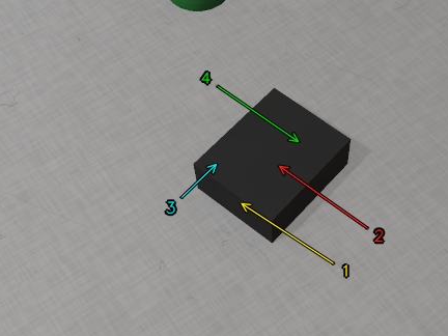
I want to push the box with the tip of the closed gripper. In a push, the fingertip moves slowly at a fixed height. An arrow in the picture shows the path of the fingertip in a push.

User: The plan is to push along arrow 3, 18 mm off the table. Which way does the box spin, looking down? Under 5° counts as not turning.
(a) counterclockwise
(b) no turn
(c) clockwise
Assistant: c
